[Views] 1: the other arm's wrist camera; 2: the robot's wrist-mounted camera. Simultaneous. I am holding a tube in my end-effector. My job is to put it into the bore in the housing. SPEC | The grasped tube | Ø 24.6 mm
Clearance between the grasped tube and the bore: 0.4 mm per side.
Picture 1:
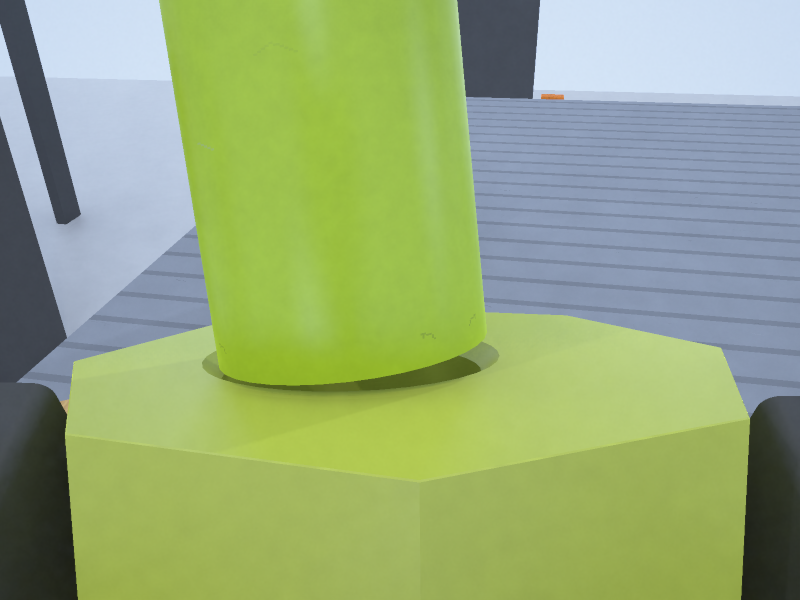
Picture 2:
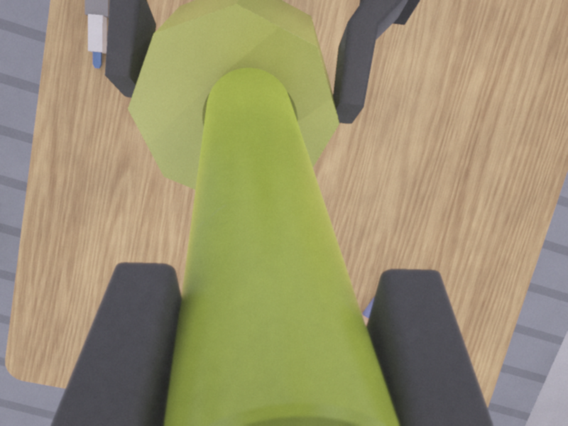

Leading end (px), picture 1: (353, 342)
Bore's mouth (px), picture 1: (352, 353)
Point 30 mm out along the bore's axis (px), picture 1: (344, 38)
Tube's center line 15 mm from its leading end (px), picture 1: (333, 178)
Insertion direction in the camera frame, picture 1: [0.02, 0.99, 0.13]
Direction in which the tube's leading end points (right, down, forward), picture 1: [0.11, 0.98, 0.18]
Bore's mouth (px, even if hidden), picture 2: (250, 120)
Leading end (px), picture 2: (249, 110)
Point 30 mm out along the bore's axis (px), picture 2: (242, 168)
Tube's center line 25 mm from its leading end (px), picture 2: (252, 143)
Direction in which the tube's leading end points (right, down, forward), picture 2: [-0.09, -0.51, 0.86]
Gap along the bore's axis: 1.9 mm
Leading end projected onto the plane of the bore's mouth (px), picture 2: (249, 107)
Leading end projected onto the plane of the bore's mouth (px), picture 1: (354, 362)
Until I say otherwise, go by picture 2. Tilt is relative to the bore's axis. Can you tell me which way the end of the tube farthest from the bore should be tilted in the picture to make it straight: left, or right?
Left
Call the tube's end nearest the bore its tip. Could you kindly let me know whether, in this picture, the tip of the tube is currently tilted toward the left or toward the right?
The tip is tilted toward the left.
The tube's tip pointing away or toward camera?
away
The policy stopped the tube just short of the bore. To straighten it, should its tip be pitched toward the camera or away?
Its tip should be pitched toward the camera.
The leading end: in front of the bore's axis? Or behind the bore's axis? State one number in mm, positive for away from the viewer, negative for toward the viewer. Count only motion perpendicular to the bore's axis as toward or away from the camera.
-4.0
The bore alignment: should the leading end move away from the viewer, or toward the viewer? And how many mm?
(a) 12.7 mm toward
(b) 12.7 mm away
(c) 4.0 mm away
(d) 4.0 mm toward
c
